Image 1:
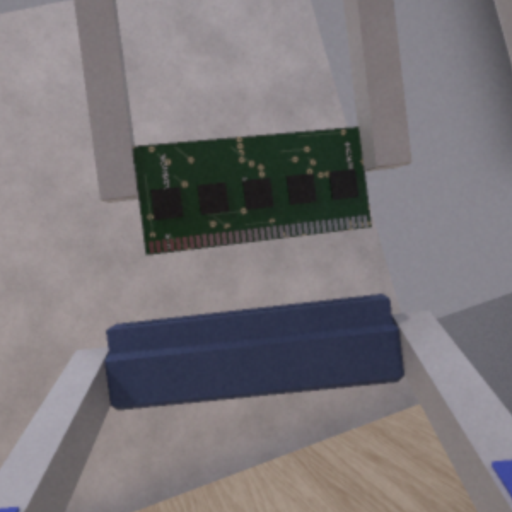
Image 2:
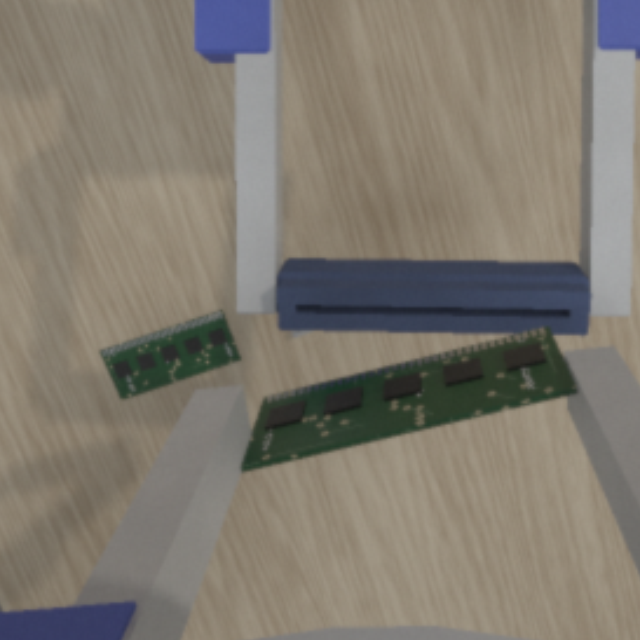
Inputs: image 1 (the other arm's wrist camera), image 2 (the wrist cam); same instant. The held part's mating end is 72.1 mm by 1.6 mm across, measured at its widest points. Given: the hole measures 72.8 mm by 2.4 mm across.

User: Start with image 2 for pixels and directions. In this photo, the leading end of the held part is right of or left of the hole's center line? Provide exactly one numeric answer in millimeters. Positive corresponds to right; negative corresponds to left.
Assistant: -8
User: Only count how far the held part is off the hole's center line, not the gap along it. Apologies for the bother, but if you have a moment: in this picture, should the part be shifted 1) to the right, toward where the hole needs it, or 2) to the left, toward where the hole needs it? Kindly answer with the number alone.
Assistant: 1
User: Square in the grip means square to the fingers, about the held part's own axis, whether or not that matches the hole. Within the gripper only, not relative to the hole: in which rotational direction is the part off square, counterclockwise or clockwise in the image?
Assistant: Counterclockwise
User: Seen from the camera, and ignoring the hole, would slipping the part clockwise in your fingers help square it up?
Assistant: Yes
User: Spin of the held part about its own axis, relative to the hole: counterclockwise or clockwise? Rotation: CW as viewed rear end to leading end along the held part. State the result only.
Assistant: Counterclockwise
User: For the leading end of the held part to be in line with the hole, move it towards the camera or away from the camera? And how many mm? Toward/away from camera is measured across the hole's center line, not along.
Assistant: Towards, 6 mm
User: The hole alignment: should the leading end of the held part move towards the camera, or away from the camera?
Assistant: Towards
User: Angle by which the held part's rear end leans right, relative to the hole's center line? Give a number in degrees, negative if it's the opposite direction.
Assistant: 0.0
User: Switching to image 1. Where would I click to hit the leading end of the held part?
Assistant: x=262, y=240
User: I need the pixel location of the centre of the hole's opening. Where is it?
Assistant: x=245, y=311
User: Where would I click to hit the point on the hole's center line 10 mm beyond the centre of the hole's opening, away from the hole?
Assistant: x=241, y=278
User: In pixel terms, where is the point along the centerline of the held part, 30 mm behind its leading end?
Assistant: x=250, y=143
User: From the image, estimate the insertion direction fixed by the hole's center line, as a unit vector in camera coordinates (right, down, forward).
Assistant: [0.12, 0.99, 0.03]
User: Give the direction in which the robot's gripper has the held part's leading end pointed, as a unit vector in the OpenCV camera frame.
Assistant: [0.12, 0.99, 0.01]
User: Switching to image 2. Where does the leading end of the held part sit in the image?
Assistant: x=403, y=364
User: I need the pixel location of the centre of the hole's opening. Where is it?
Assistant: x=432, y=311
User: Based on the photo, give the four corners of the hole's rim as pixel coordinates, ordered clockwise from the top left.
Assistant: x=298, y=304, x=568, y=309, x=567, y=317, x=298, y=313
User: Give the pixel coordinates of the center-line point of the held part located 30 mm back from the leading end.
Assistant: x=404, y=425
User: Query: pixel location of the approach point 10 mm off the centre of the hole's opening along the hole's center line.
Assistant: x=433, y=325
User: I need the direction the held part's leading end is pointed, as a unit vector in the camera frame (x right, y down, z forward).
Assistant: [0.05, -0.30, 0.95]
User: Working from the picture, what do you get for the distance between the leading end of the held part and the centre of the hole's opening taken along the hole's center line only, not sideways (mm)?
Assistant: 20 mm
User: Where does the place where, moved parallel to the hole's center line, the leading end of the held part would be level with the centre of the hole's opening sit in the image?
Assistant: x=403, y=333
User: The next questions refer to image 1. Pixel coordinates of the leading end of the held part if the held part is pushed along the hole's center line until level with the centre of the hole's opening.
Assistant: x=270, y=305
